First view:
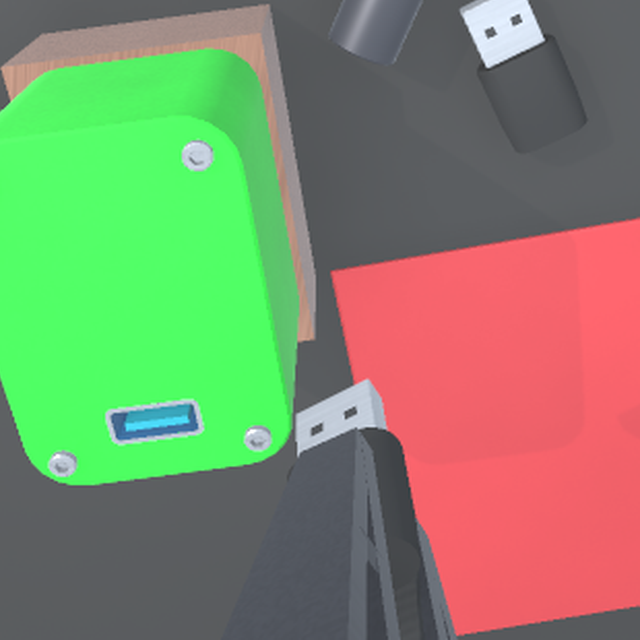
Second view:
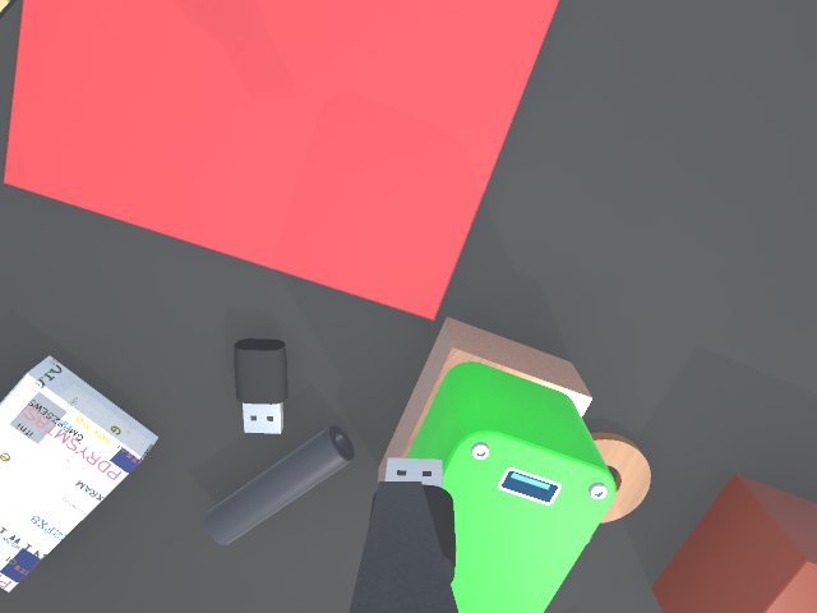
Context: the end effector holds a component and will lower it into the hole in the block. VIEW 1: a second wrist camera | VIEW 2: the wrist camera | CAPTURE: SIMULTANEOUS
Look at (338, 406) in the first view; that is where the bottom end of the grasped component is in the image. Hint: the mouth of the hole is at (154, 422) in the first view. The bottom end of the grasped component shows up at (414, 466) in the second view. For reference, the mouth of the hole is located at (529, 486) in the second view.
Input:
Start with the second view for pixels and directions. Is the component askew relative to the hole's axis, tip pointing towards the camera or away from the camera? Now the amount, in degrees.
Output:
3° away
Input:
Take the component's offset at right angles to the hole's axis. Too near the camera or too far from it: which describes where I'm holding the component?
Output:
Too near the camera.
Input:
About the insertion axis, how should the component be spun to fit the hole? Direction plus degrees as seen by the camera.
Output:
CW 21°
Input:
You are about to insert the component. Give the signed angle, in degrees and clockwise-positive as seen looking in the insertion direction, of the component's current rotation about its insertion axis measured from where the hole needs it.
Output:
-21°
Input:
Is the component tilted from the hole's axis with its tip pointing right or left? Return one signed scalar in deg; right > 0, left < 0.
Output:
2
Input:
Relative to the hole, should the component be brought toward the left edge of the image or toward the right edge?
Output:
It should be brought toward the right edge.
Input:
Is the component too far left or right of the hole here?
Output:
left
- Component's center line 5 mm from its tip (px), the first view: (341, 429)
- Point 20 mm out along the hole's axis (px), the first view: (126, 521)
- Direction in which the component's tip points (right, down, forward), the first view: [-0.10, -0.38, 0.92]
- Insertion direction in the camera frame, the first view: [-0.05, -0.37, 0.93]
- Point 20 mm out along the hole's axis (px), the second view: (549, 550)
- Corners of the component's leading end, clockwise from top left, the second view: (387, 456), (442, 459), (441, 476), (387, 474)
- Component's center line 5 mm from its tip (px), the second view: (414, 480)
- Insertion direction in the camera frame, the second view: [0.00, -0.35, 0.94]
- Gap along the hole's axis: 4.4 mm
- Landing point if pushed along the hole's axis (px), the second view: (414, 455)
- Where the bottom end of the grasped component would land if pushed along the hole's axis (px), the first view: (338, 388)
